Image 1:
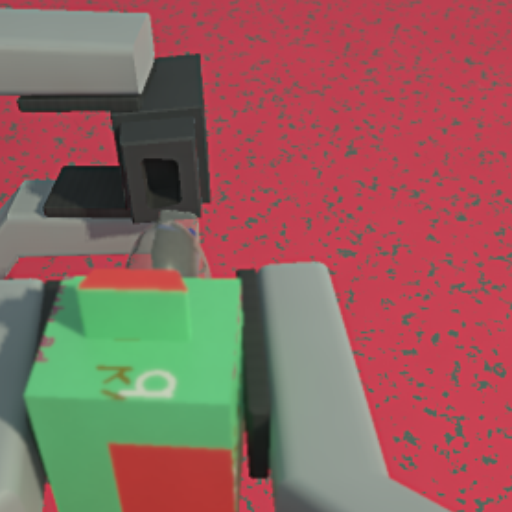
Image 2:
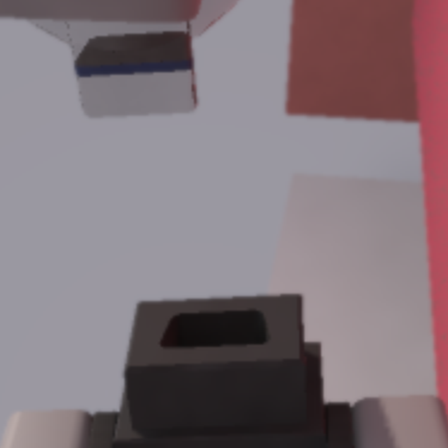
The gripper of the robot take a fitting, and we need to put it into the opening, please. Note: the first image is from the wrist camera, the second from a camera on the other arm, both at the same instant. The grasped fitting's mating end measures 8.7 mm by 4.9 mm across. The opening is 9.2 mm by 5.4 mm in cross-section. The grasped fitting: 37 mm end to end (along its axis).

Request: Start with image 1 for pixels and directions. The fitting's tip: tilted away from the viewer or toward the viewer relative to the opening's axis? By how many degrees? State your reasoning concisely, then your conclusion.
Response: If it were straight, the fitting would be seen about 37° from end-on
It's seen about 39° from end-on
Its tail end leans 39 - 37 = 2° away from the viewer, so its tip points toward the viewer
Answer: 2° toward
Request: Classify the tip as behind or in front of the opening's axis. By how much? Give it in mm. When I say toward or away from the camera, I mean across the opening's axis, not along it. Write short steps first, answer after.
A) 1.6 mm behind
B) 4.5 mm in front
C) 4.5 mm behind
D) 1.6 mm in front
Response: Image 1: tip at (180, 235), opening at (162, 183)
Image 2: tip at (143, 100), opening at (215, 328)
Let g be the gap along the axis, d the offset away from image 1's camera, and s the offset to the right in image 1
s ≈ 2.6 mm
In image 1 it looks 6.6 mm out along the axis: 0.56 g + 0.83 d - 0.02 s = 6.6
In image 2 it looks 17.6 mm out along the axis: 0.85 g - 0.11 d + 0.52 s = 17.6
Solving: g = 18.5 mm, d = -4.5 mm
Answer: B
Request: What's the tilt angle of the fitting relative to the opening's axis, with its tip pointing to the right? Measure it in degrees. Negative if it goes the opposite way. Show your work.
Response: Tip at (180, 235)
30 mm back along its center line: (148, 419)
If it were straight, that would be at (182, 417)
The difference has a component of 34.2 px to the left
At about 9.91 px/mm, that's 34.2 / 9.91 = 3.5 mm
Its tail end leans asin(3.5 / 30) = 7° that way, so its tip points to the right
Answer: 7
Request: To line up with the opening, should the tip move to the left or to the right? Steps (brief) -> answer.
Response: Tip at (180, 235), opening at (162, 183)
Gap along the axis ≈ 18.6 mm
Pushed straight in, it lands at (180, 157)
Its miss has a component of 18.0 px to the right
Scale that way ≈ 6.79 px/mm
Offset = 18.0 / 6.79 = 2.7 mm
Answer: Left
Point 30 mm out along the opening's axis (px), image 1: (159, 322)
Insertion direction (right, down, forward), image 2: [0.10, 0.79, 0.61]
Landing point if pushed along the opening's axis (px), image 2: (169, 311)
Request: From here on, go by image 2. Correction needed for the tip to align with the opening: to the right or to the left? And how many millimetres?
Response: 3.8 mm right
